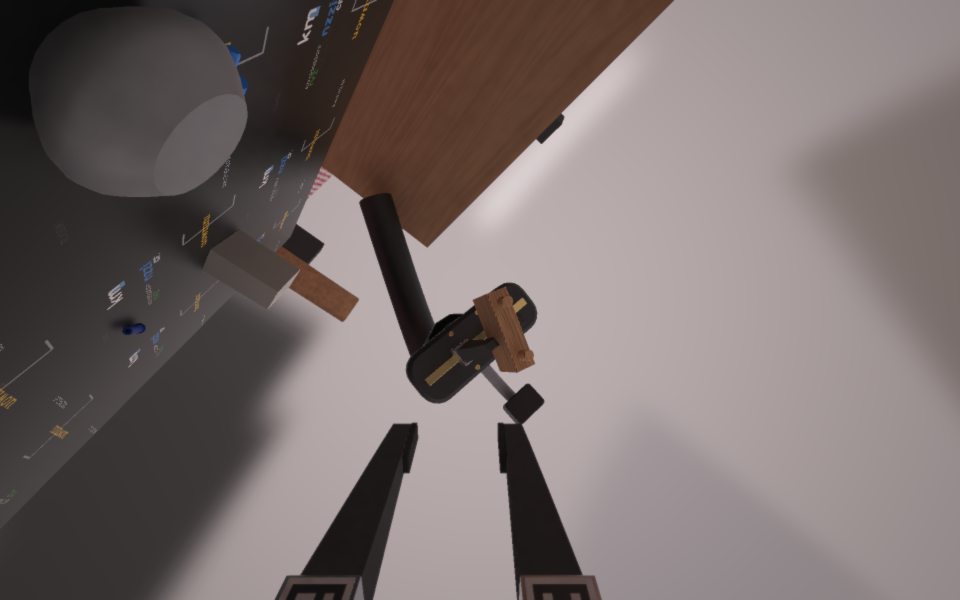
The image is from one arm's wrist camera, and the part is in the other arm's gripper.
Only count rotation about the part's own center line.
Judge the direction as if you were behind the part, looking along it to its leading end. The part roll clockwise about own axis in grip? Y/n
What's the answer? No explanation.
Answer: no
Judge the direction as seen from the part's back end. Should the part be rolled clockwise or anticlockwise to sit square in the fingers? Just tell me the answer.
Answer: clockwise
